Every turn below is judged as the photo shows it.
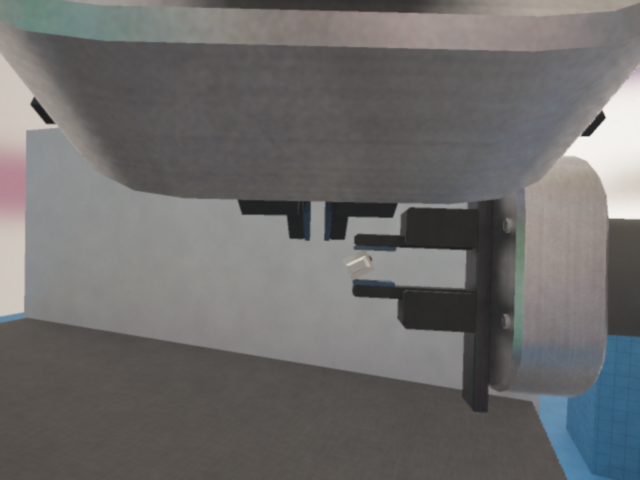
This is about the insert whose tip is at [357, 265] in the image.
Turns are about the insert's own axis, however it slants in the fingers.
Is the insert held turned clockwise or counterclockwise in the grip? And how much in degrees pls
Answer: counterclockwise, 28.0°

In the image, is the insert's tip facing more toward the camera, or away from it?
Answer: toward
